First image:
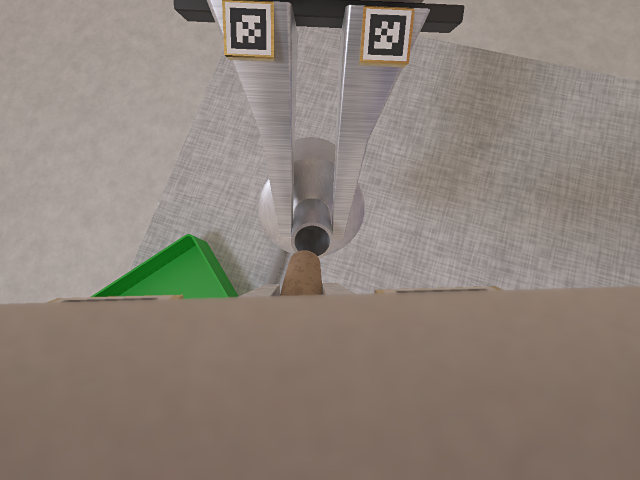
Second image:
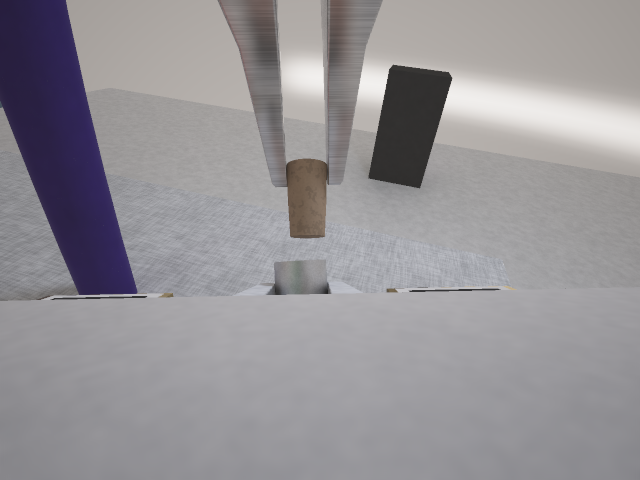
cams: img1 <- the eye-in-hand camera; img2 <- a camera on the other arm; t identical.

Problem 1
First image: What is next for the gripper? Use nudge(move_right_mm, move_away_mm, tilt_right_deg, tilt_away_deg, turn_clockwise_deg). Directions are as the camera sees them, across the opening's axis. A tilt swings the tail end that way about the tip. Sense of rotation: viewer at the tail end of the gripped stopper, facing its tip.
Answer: nudge(3.1, -5.5, 2, 0, 0)
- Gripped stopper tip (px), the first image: [304, 263]
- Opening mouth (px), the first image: [312, 241]
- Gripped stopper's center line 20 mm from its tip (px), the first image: [301, 293]
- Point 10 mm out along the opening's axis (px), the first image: [312, 253]
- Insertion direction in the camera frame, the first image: [-0.03, -0.47, 0.88]
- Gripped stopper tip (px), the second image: [307, 236]
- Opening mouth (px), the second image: [300, 261]
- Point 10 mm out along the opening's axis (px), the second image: [298, 232]
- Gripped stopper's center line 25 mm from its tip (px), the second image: [306, 170]
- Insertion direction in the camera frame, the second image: [0.06, 0.99, -0.09]
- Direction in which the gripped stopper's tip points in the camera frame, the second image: [0.01, 1.00, -0.09]
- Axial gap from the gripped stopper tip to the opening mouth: 9.0 mm
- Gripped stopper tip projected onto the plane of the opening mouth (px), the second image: [308, 261]
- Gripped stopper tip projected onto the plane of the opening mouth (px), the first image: [305, 252]
